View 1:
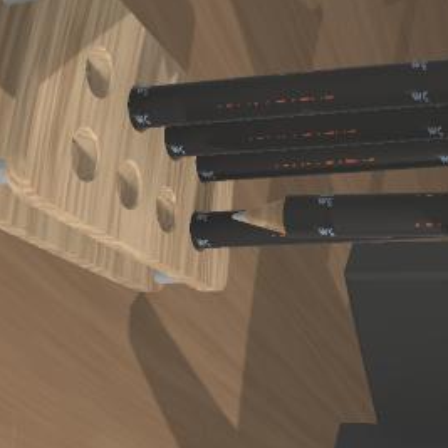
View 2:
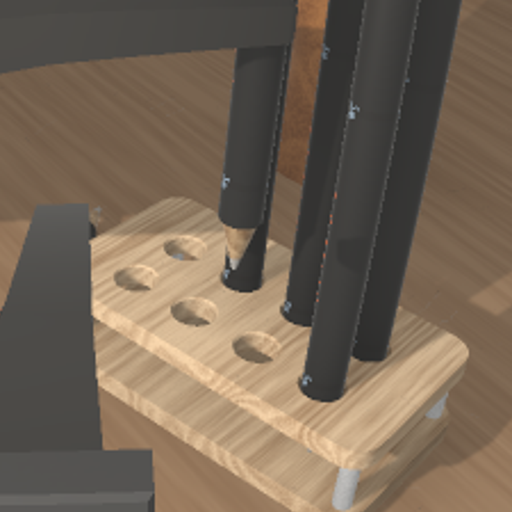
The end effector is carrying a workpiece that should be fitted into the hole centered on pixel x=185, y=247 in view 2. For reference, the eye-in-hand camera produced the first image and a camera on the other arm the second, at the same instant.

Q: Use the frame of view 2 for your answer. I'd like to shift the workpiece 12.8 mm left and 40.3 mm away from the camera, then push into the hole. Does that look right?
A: No. Tilt the workpiece's tail end 3 deg away from the camera, pivoting on its leading end. Then make that move, and push it straight in.
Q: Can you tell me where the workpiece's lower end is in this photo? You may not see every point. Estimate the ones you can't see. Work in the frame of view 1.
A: (233, 216)
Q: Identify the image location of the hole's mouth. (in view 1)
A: (100, 72)
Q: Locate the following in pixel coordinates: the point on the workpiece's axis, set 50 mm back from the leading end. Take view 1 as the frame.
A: (430, 214)
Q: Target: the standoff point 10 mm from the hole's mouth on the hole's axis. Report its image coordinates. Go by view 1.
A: (135, 67)
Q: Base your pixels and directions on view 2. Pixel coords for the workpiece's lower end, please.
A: (233, 268)
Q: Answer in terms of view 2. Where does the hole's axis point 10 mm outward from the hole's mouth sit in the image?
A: (188, 217)
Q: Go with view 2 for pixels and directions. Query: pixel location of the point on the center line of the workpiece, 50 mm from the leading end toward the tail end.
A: (257, 80)
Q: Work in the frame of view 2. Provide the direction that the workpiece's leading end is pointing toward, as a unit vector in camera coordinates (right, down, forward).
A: [-0.06, 0.77, 0.64]
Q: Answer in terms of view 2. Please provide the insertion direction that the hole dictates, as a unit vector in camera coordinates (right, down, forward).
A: [-0.05, 0.80, 0.60]
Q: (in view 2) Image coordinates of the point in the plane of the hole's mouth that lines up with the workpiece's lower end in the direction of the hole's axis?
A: (224, 344)
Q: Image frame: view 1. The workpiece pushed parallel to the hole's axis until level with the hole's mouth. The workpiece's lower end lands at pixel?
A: (154, 219)
